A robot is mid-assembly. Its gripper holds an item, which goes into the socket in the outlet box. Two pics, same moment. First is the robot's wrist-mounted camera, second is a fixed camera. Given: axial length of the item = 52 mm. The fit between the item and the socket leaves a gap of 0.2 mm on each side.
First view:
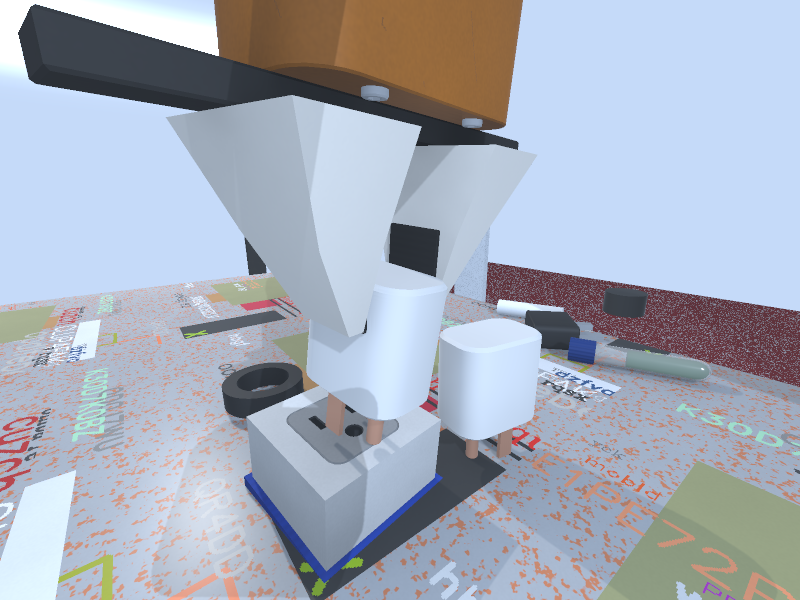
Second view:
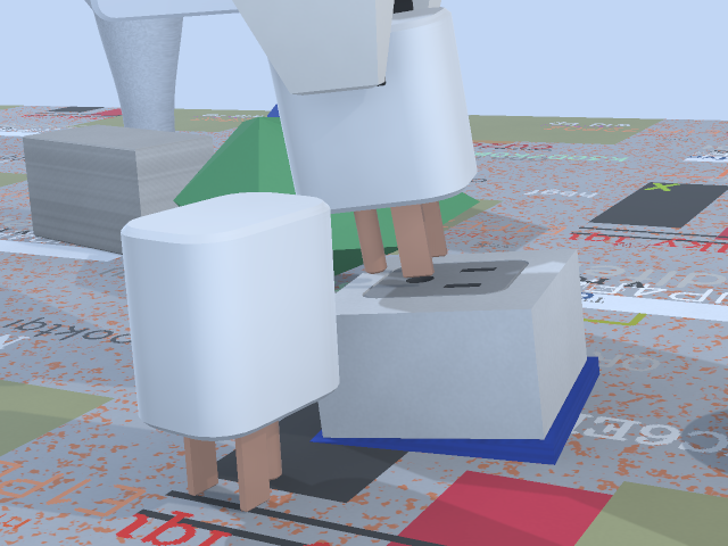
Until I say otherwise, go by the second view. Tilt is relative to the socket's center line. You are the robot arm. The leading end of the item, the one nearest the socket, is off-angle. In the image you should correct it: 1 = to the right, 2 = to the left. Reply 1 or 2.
2
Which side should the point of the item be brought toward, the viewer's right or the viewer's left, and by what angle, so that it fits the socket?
The viewer's left, 3.4°
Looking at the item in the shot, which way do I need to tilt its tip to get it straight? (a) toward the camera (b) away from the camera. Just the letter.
a
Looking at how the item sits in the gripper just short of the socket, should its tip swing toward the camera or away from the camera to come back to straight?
Its tip should swing 3.8° toward the camera.
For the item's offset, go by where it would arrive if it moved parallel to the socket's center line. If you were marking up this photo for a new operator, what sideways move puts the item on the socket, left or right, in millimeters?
Right, 8.9 mm
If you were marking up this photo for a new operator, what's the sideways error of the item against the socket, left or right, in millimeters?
Left, 8.9 mm
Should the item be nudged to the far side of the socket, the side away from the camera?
No
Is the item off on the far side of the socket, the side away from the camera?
Yes
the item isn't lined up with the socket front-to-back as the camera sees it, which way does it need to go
forward, toward the camera
